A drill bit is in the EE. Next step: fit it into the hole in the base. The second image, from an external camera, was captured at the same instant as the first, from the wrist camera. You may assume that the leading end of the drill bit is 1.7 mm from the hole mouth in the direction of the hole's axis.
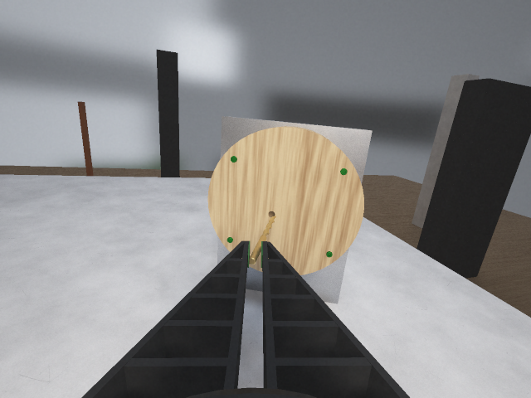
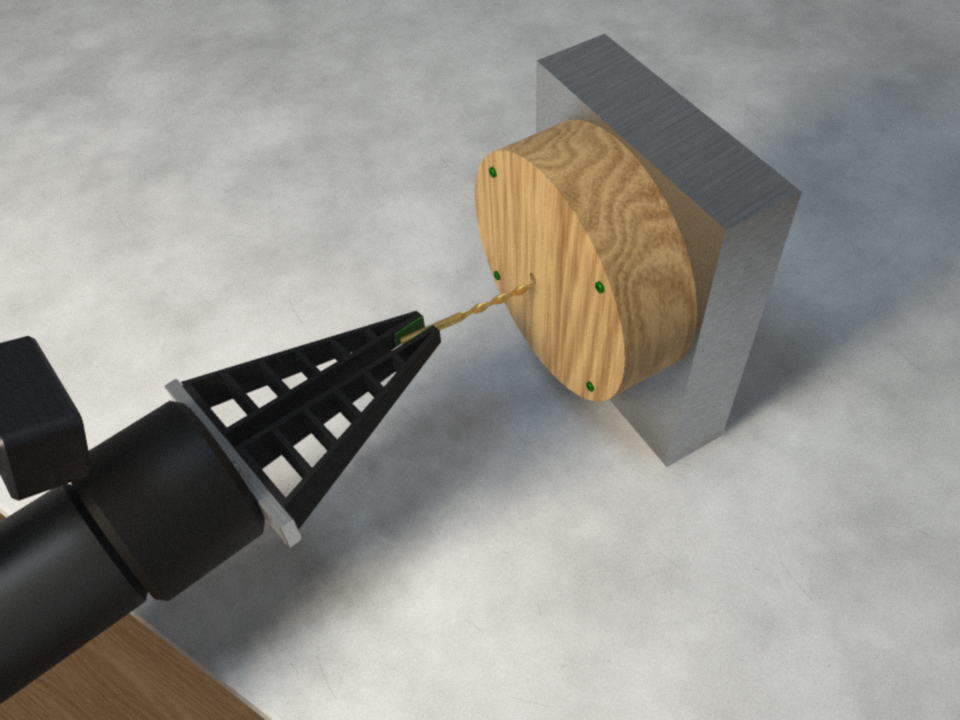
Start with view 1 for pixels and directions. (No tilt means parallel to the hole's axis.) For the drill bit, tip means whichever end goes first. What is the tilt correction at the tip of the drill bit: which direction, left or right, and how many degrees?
Left, 3°

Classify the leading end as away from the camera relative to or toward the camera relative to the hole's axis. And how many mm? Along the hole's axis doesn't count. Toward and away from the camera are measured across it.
away, 1 mm
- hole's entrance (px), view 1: (271, 214)
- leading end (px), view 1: (273, 217)
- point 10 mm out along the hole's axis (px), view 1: (269, 219)
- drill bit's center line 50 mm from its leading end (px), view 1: (258, 247)
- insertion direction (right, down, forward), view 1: [0.13, -0.28, 0.95]
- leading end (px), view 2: (532, 285)
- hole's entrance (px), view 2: (532, 278)
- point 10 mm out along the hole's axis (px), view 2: (514, 287)
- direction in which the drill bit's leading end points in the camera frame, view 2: [0.88, -0.40, 0.24]
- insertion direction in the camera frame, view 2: [0.86, -0.43, 0.28]
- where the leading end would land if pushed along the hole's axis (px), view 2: (535, 283)
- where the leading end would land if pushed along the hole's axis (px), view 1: (274, 216)

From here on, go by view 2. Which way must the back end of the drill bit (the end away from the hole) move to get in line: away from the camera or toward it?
Toward it

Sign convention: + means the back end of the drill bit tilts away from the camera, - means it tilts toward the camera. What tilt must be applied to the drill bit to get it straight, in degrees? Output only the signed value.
-2

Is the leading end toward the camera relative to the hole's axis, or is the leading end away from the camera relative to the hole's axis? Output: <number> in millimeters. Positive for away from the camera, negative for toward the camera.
0
